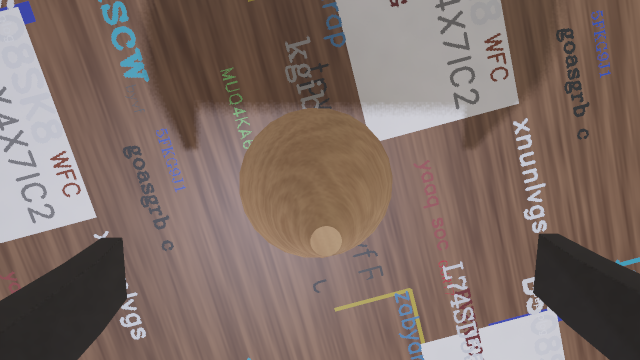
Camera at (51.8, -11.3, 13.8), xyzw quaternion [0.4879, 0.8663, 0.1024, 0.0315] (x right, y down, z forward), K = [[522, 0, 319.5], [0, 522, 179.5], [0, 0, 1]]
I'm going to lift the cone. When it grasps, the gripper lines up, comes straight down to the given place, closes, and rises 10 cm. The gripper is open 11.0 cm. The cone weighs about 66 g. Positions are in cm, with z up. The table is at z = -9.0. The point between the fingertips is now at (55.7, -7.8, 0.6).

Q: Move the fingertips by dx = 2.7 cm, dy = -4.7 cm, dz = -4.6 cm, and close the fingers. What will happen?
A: A finger hits the cone on the way in.
